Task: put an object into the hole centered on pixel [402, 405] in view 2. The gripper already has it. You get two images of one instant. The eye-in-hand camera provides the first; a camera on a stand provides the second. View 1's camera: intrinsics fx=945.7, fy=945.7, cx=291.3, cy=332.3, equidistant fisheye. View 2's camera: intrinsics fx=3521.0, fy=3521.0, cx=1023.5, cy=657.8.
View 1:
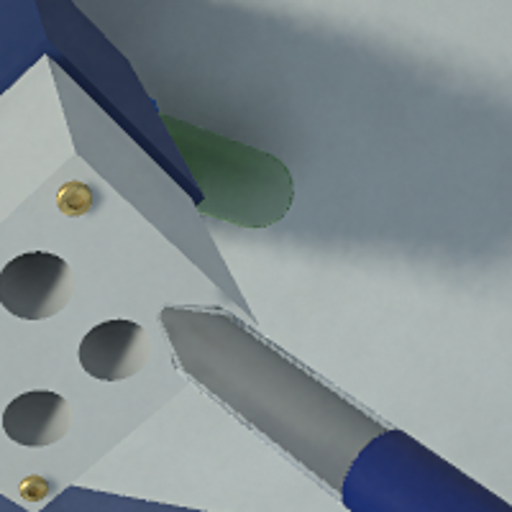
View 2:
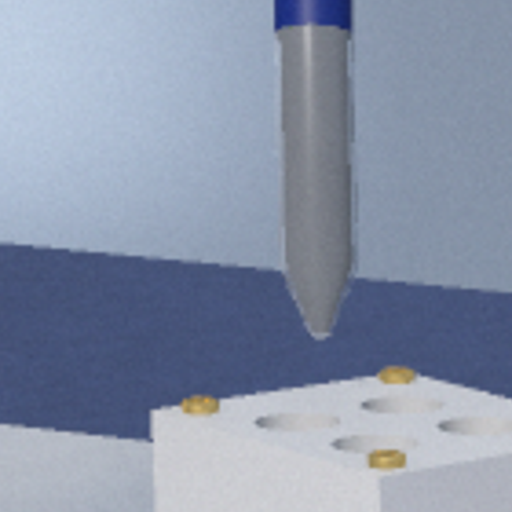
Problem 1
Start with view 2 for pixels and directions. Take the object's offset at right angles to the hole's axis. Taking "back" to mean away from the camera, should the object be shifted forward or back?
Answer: forward

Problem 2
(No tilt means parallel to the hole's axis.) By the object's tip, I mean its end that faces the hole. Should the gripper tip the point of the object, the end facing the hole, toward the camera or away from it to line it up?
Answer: Away from it

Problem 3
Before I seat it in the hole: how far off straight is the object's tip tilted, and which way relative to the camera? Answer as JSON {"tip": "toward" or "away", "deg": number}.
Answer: {"tip": "toward", "deg": 22}
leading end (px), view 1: (163, 312)
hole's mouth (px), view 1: (115, 350)
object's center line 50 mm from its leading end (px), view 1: (377, 471)
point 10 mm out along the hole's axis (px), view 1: (124, 383)
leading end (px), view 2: (320, 335)
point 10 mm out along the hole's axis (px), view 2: (401, 343)
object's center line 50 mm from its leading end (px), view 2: (313, 34)
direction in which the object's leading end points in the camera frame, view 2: [0.04, 0.99, -0.10]
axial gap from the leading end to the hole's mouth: 9.8 mm
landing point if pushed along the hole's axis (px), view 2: (321, 395)
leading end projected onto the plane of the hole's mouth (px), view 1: (152, 282)
